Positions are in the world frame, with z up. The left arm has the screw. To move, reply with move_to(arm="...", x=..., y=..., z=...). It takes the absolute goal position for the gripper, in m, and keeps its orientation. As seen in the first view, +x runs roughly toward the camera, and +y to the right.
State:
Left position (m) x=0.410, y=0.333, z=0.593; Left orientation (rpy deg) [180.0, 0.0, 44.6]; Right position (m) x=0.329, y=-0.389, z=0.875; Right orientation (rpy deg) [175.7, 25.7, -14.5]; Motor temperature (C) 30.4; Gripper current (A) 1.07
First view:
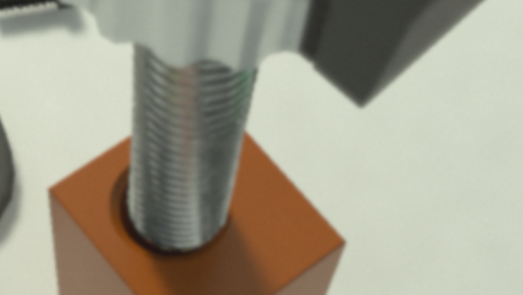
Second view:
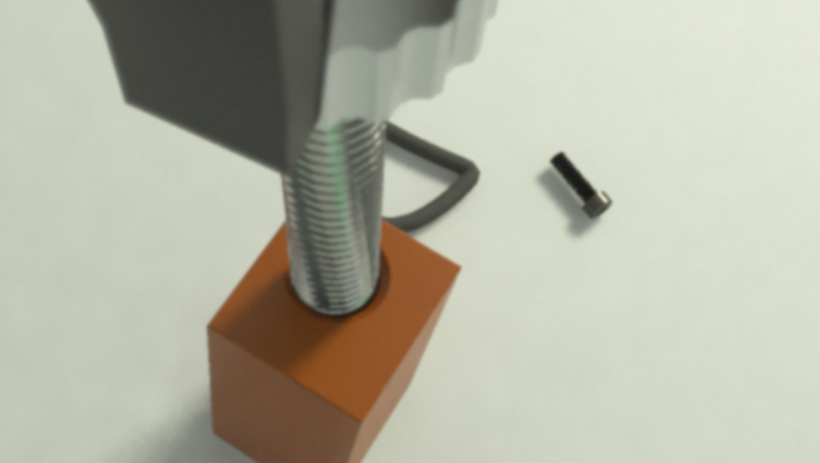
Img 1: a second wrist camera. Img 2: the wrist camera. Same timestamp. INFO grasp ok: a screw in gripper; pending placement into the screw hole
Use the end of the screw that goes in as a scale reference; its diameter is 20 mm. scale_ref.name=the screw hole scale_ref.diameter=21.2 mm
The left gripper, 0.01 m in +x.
move_to(arm="left", x=0.420, y=0.333, z=0.593)
